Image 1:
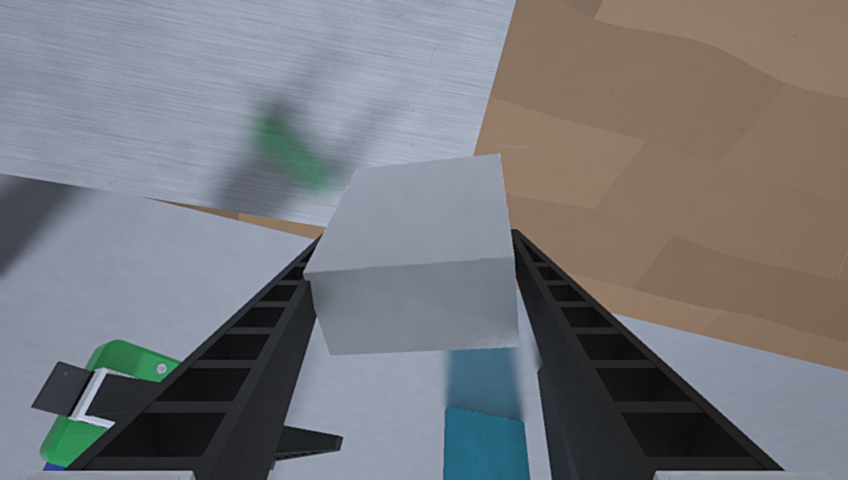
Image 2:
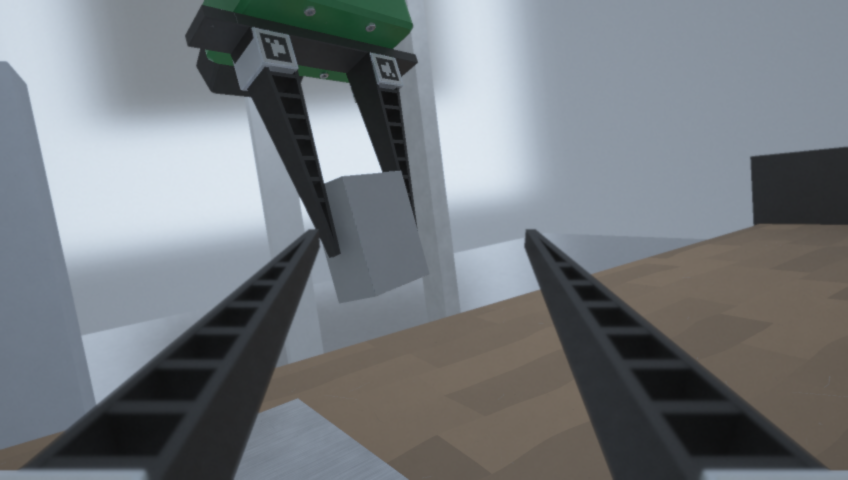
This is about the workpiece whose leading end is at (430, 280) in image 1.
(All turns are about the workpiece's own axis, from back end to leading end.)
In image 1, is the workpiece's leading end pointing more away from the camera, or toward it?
away
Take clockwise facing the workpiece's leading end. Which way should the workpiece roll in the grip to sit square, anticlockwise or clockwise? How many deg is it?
5° clockwise
